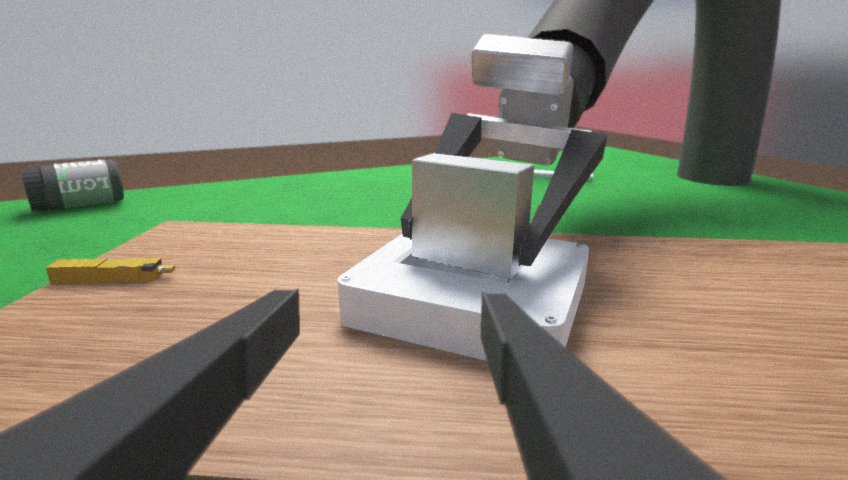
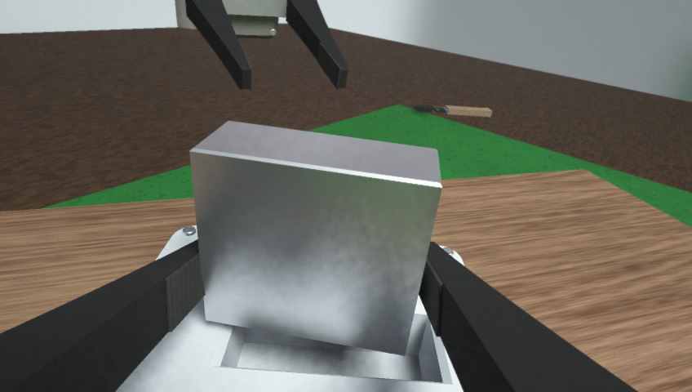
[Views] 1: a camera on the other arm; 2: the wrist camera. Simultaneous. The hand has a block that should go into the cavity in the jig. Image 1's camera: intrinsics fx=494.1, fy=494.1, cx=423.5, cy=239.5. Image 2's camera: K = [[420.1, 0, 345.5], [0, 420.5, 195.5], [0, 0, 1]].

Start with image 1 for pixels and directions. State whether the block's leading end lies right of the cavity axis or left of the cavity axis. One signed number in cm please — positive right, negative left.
+0.6
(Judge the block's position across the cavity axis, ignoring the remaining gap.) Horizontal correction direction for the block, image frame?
left
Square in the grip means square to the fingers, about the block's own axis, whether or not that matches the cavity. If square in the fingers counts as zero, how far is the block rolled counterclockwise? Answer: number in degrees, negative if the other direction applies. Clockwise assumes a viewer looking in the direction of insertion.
-7
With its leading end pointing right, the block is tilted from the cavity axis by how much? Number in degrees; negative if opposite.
0
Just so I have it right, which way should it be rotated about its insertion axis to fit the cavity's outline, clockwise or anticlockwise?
Anticlockwise
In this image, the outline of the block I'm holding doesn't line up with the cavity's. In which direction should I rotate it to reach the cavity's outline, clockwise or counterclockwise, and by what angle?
Counterclockwise, 7°.
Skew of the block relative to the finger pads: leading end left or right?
right
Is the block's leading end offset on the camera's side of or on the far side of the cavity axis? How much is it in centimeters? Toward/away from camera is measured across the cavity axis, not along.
camera's side, 0.7 cm
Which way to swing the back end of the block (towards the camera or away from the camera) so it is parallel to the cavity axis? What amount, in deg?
0°
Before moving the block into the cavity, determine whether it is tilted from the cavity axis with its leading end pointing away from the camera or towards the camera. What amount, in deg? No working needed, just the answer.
0°
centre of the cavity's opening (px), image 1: [457, 262]
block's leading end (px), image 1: [467, 261]
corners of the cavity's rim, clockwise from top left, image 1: [396, 261], [416, 246], [517, 262], [505, 280]
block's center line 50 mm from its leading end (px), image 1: [471, 170]
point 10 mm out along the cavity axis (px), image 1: [457, 245]
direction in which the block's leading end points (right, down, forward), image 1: [-0.01, 0.94, 0.34]
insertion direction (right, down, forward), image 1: [-0.01, 0.94, 0.34]
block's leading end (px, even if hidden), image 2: [311, 312]
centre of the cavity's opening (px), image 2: [334, 333]
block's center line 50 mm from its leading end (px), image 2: [321, 164]
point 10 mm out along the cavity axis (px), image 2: [337, 308]
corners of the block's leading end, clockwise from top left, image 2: [235, 276], [404, 304], [402, 355], [209, 320]
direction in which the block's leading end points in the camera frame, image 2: [-0.09, 0.88, 0.47]
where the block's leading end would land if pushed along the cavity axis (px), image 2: [310, 320]
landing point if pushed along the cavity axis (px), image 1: [467, 267]
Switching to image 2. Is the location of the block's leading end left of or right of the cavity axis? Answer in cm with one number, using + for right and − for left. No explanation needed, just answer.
-0.8
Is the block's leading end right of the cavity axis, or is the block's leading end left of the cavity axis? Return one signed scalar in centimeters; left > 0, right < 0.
+0.8
